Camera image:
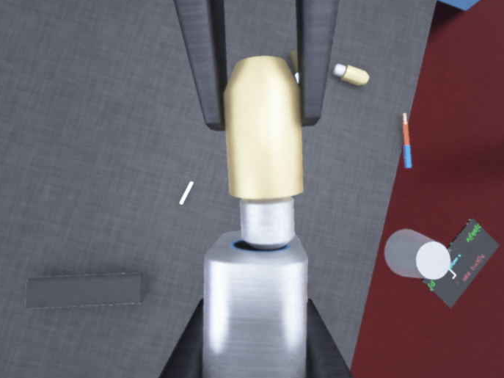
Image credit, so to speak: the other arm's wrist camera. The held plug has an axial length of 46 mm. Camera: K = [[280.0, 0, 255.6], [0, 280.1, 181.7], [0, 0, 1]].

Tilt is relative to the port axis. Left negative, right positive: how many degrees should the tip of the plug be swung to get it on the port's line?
-4°

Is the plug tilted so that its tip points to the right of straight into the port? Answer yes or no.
yes

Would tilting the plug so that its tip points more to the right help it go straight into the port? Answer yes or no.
no

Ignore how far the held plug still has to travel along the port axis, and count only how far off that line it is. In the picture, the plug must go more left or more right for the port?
More left

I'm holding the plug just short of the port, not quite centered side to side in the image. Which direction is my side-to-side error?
Rightward.

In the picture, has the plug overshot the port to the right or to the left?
It has overshot to the right.

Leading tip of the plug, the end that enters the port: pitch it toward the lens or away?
Toward the lens

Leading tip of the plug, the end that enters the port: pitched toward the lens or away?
Away
